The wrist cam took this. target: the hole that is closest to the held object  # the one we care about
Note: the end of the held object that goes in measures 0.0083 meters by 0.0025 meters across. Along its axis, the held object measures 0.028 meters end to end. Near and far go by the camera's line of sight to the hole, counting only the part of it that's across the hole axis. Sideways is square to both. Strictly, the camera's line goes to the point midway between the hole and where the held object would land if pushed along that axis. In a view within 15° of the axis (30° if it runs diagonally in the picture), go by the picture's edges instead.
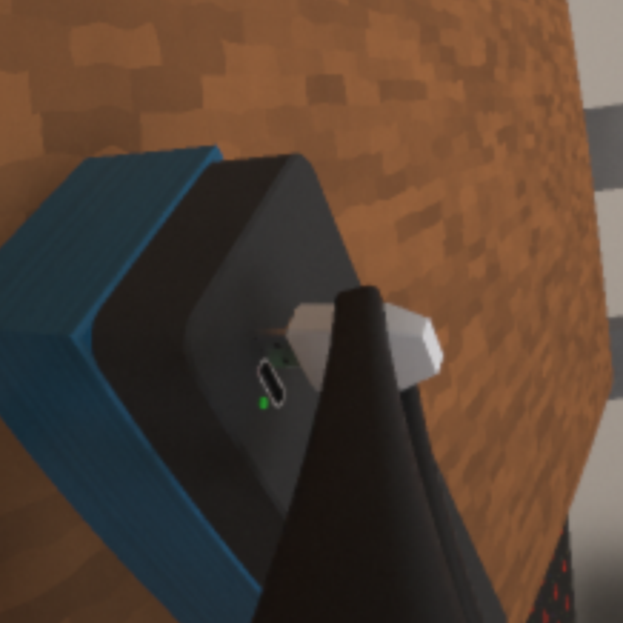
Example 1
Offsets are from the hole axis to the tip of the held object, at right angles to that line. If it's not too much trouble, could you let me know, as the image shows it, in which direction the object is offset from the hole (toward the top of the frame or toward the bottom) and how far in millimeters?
Toward the top of the frame, 5.8 mm

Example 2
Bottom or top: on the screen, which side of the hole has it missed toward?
top

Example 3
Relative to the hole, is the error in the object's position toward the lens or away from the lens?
Toward the lens

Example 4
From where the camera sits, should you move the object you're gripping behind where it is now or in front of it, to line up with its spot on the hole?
Behind
